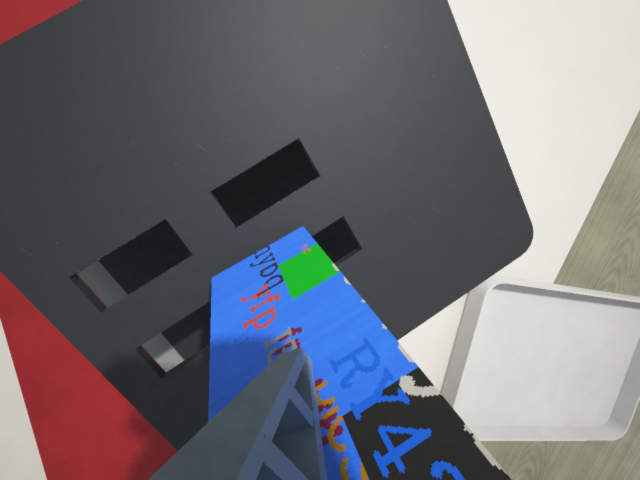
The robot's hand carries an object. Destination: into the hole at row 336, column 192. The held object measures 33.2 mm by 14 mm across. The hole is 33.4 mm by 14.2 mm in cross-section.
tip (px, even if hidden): (268, 266)
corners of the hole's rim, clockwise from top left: (134, 349), (222, 293), (246, 324), (162, 379)
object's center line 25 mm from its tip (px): (282, 307)
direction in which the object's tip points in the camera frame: [-0.30, -0.35, 0.89]
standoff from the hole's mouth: 0.002 m
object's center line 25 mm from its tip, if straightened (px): (272, 292)
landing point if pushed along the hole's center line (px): (267, 264)
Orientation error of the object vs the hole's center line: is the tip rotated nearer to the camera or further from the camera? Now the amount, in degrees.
nearer, 8.4°
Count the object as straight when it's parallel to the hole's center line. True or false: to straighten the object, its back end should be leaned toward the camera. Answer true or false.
true
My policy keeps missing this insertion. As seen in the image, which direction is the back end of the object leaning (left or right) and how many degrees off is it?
Right, 8.3 degrees
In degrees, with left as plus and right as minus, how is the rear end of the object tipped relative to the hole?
-8.3°
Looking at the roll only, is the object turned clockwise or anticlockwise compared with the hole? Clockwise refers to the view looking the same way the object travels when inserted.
clockwise
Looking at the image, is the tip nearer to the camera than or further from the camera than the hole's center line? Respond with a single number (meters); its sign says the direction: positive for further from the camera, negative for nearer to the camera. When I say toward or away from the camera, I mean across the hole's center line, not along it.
-0.030
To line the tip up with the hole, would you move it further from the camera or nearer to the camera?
further
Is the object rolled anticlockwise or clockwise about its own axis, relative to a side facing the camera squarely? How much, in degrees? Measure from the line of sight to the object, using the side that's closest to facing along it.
anticlockwise, 11.2°
